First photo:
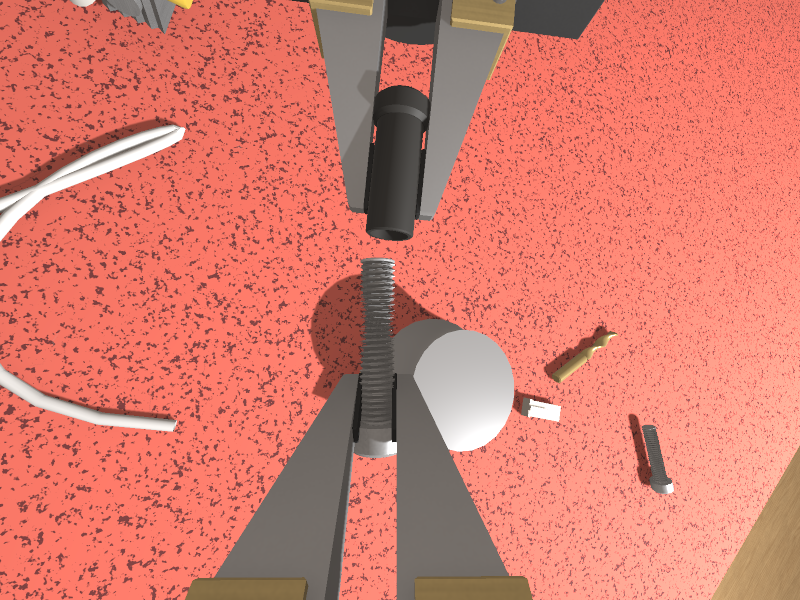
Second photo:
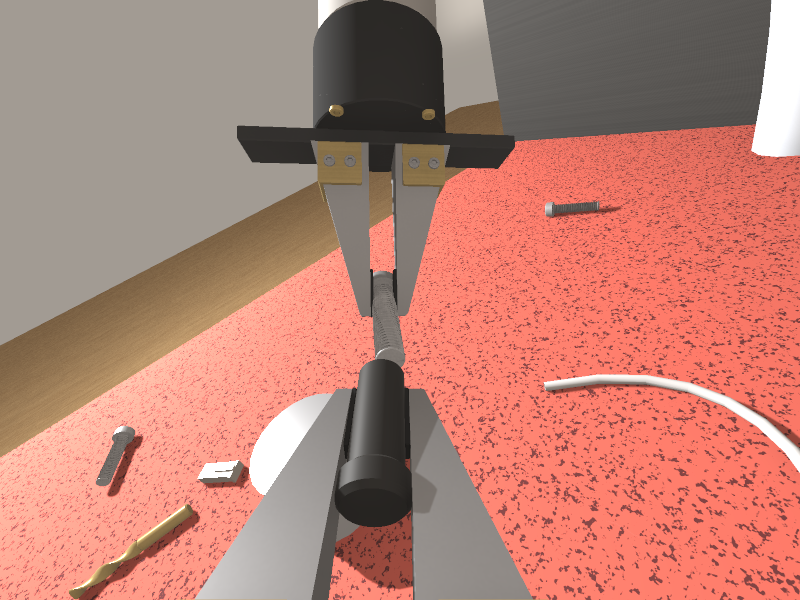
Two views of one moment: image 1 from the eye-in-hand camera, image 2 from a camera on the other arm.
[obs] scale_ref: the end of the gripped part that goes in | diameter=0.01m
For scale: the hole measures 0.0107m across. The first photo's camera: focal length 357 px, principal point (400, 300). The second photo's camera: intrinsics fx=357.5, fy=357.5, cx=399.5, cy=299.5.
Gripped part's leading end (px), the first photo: (377, 260)
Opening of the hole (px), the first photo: (389, 235)
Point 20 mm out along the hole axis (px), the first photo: (382, 305)
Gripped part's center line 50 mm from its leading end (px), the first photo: (377, 441)
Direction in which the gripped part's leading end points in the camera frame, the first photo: [0.00, -1.00, 0.06]
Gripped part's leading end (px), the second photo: (390, 360)
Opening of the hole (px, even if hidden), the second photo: (381, 375)
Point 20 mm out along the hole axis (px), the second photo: (384, 336)
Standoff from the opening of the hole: 7.4 mm
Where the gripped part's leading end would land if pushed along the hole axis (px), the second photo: (390, 376)
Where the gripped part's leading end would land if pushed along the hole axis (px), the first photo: (380, 234)
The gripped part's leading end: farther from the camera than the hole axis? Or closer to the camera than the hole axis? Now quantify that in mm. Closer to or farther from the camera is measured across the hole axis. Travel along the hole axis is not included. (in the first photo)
Farther, 0.4 mm
